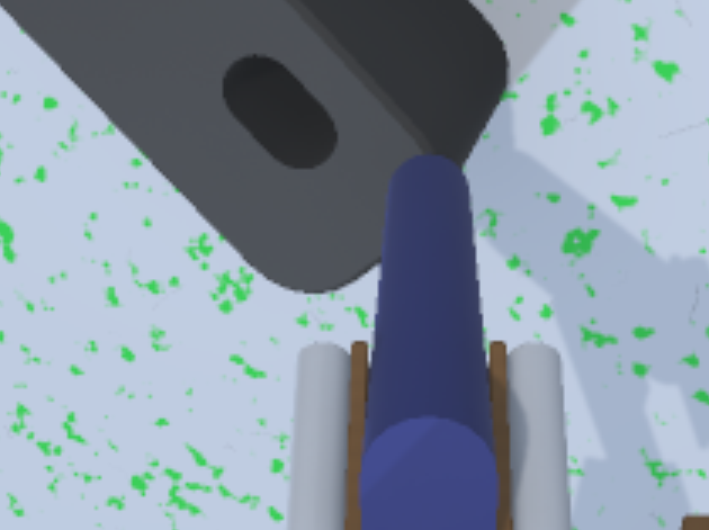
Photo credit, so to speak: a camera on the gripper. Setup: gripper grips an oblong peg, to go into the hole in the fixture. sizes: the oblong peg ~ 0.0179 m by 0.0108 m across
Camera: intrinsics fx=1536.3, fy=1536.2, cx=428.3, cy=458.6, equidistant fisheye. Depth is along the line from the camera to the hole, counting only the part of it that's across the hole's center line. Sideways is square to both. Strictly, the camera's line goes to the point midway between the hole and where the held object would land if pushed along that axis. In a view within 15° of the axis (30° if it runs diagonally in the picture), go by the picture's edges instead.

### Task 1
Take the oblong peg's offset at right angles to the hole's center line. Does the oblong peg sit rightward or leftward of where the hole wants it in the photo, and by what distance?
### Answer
Rightward, 25 mm

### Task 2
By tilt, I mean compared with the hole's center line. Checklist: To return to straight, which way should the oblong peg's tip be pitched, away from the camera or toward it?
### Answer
The tip should be pitched 18.7° toward the camera.

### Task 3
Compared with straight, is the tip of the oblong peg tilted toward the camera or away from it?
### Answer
The tip is tilted 18.7° away from the camera.

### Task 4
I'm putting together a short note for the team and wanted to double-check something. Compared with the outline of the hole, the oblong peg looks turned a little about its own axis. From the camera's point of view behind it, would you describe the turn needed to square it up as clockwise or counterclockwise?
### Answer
Counterclockwise

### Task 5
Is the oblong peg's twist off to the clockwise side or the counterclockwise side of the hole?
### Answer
clockwise

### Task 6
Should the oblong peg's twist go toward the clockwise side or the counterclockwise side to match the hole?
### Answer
counterclockwise

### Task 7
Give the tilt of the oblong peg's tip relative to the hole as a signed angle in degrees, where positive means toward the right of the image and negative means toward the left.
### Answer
-5.6°

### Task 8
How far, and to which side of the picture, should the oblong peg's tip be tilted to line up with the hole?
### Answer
5.6° to the right

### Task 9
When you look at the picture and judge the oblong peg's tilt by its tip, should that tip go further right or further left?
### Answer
The tip should go further right.
